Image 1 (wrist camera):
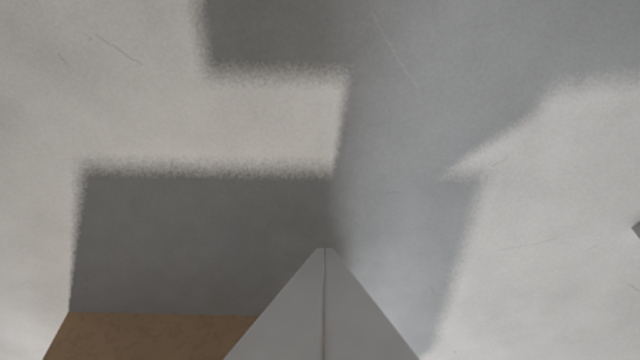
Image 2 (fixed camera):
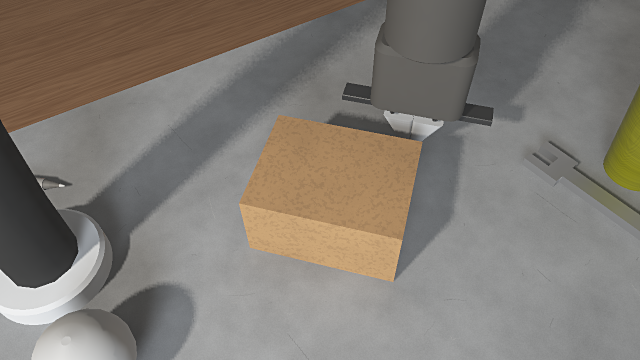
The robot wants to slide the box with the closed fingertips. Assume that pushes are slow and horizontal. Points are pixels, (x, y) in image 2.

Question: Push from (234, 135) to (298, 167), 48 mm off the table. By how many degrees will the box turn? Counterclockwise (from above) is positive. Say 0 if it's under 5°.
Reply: 0
